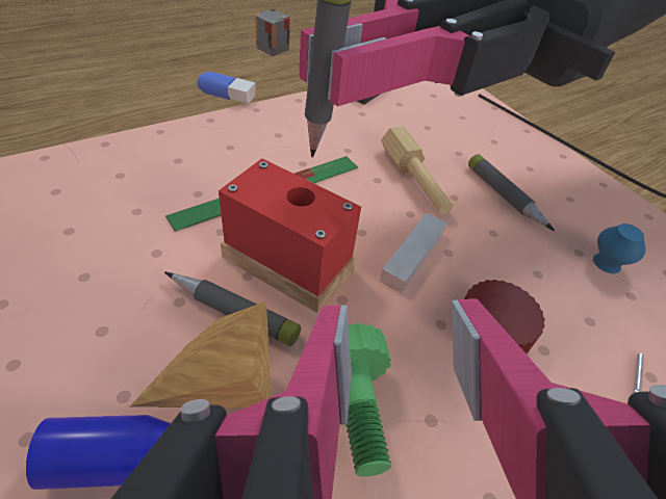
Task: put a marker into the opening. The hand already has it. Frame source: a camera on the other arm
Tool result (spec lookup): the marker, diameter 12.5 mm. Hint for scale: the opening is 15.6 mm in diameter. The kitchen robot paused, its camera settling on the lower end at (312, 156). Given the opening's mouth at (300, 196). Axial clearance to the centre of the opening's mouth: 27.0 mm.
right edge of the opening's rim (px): (315, 197)
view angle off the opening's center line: 49 degrees
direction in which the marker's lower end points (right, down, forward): [-0.15, 0.61, 0.78]
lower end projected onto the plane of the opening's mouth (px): (309, 197)
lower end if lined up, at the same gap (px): (302, 155)
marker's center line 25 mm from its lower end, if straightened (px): (315, 112)
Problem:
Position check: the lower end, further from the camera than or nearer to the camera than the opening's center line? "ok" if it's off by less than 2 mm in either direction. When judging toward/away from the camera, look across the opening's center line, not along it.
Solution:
ok
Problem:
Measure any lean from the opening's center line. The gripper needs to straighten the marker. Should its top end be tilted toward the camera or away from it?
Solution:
away
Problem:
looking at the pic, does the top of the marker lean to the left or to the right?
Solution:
right
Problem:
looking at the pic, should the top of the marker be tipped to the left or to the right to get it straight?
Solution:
left
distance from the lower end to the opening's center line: 4.7 mm
